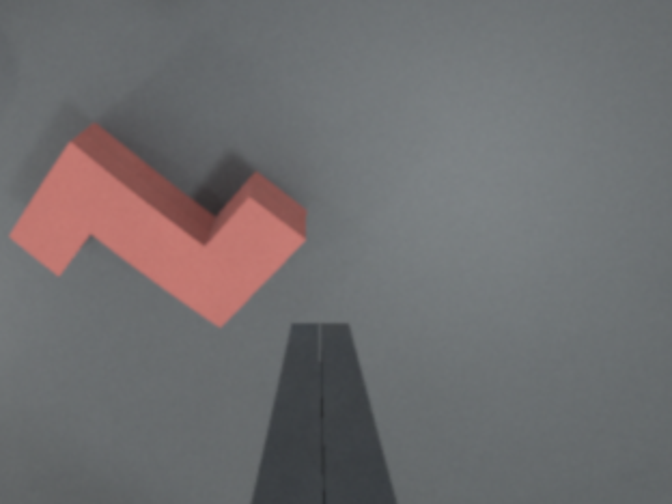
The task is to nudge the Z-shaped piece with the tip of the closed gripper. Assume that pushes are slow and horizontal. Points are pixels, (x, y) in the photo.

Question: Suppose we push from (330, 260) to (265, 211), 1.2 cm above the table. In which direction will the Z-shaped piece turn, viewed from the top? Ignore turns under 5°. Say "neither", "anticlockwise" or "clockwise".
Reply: anticlockwise
